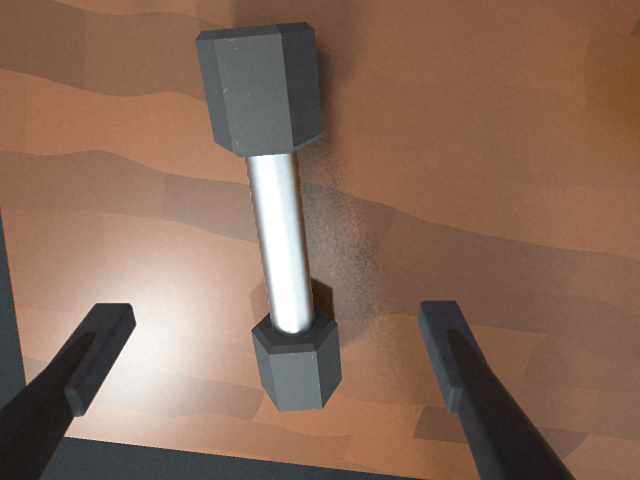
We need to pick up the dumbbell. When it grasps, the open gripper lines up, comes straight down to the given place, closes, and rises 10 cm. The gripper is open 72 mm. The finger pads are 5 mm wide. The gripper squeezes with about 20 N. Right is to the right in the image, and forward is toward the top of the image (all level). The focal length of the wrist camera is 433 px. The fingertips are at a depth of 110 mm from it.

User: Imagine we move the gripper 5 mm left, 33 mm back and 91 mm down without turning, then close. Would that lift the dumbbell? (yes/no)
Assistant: no
